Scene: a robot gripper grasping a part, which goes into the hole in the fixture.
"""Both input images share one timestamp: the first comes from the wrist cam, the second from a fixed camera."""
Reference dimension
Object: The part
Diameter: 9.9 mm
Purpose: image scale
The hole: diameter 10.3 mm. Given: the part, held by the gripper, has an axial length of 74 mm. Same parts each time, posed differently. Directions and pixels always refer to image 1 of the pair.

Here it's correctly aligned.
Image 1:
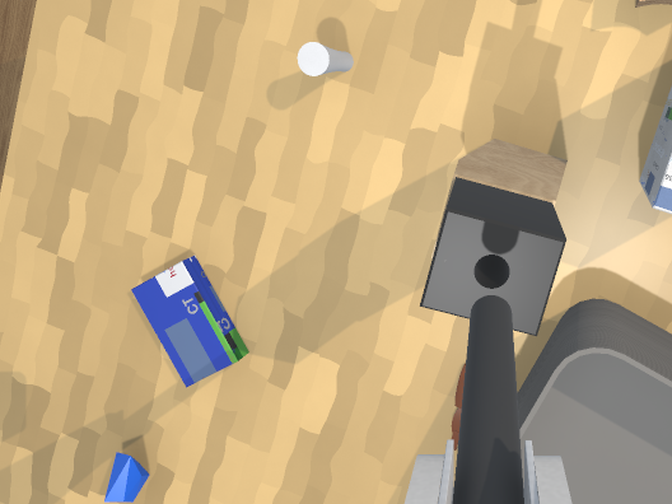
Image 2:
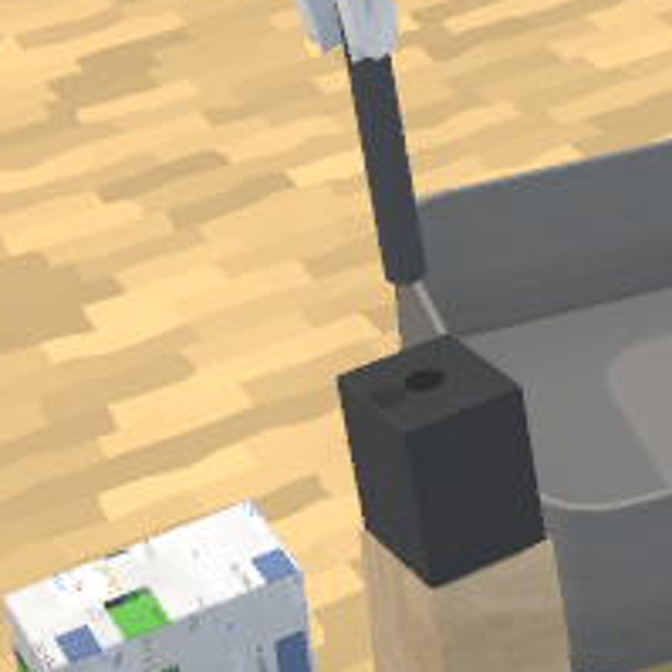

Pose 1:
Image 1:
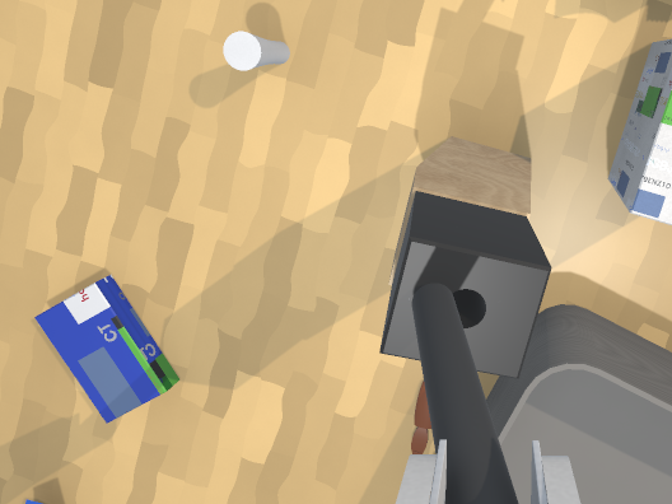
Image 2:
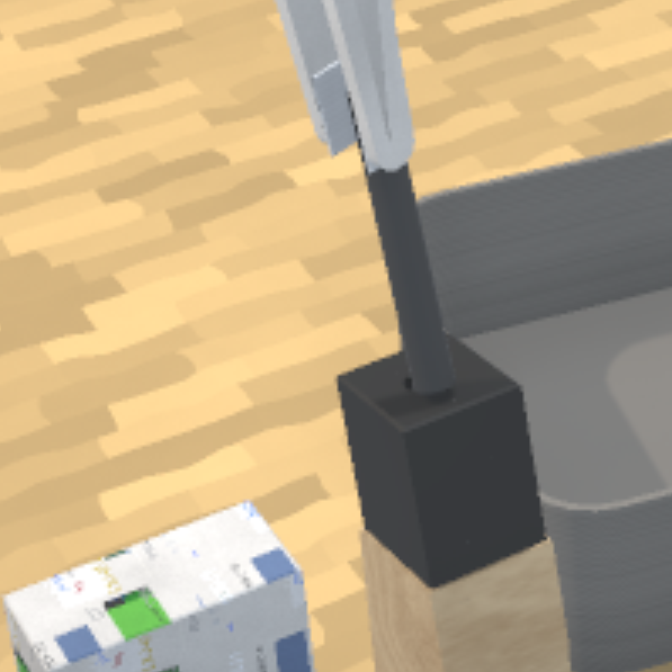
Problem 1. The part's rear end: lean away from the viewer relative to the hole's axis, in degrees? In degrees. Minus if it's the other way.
2
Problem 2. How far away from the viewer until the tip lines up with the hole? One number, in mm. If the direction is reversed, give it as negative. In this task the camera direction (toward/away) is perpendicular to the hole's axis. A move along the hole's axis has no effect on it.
4
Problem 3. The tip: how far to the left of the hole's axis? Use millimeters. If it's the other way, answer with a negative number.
8
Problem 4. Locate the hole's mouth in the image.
(465, 308)

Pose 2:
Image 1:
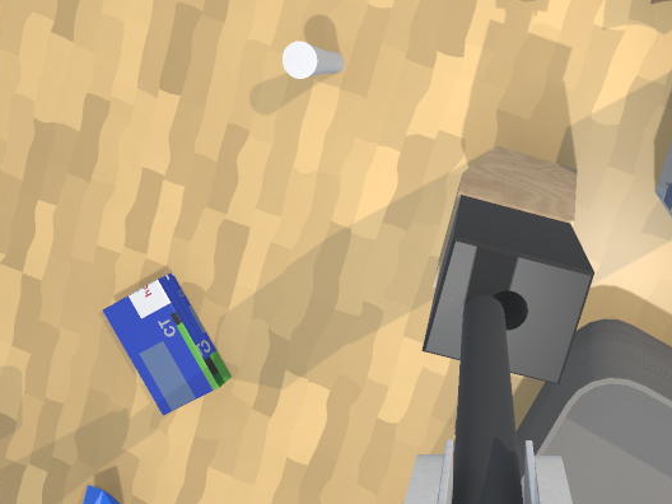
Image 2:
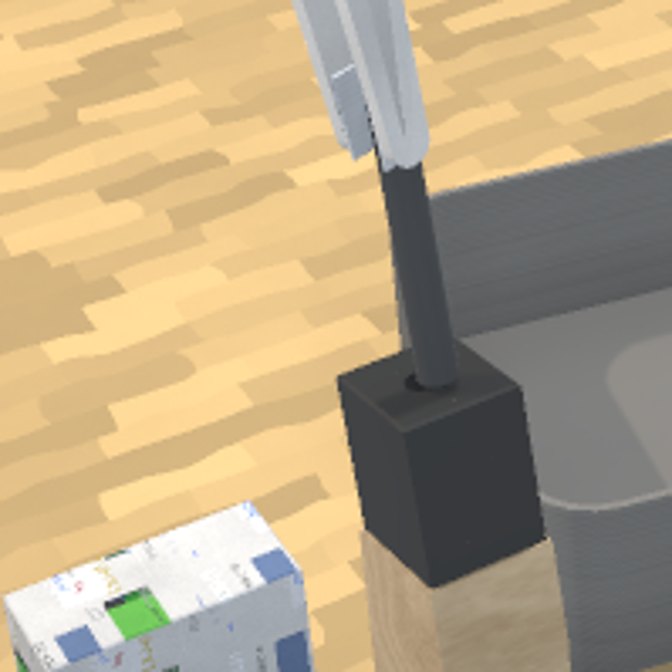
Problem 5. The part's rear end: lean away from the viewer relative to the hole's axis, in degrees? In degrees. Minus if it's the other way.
0
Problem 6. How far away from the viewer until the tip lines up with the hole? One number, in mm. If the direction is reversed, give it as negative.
0
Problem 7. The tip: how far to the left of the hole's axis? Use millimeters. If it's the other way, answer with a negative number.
6
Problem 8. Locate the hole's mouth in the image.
(507, 310)
